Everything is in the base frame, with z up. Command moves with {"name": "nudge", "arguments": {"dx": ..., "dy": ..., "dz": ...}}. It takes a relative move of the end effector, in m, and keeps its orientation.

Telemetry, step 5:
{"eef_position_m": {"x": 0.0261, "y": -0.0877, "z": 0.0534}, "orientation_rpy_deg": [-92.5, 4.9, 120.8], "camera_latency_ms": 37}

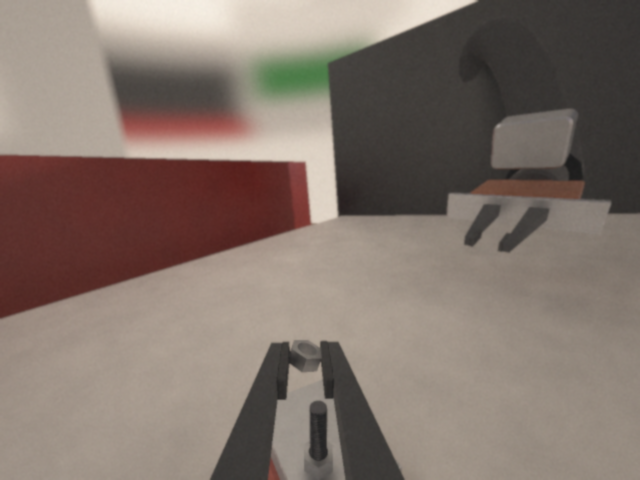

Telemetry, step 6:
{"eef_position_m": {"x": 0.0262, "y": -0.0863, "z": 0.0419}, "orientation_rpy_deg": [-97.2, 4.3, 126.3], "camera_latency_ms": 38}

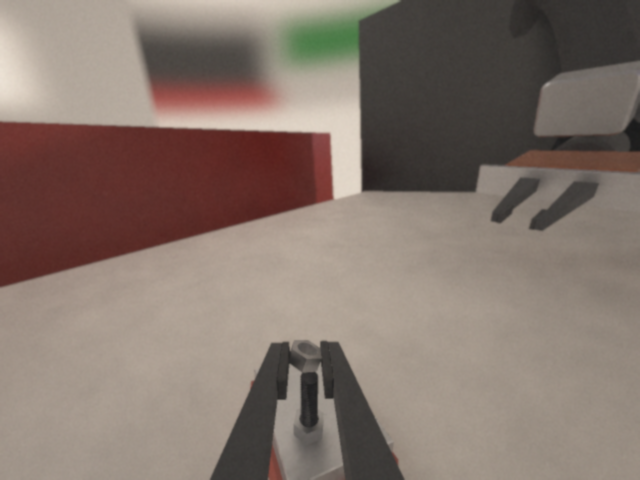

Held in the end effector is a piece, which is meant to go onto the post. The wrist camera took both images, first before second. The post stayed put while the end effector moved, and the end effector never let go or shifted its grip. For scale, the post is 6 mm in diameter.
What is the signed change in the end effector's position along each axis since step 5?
{"x": 0.0001, "y": 0.0014, "z": -0.0115}
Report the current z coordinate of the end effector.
0.0419
